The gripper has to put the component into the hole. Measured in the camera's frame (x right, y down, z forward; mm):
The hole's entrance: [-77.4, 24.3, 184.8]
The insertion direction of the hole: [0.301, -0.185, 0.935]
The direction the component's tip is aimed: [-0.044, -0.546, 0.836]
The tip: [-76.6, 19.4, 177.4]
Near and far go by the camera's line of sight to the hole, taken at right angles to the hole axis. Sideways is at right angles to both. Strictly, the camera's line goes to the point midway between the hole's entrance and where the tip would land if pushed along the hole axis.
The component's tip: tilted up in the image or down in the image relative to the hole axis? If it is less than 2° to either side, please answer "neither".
up
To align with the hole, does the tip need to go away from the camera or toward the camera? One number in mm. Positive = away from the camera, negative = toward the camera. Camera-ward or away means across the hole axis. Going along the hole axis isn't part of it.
5.0
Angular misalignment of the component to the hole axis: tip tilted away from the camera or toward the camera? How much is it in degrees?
away, 9.1°
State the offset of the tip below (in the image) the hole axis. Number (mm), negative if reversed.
-4.6
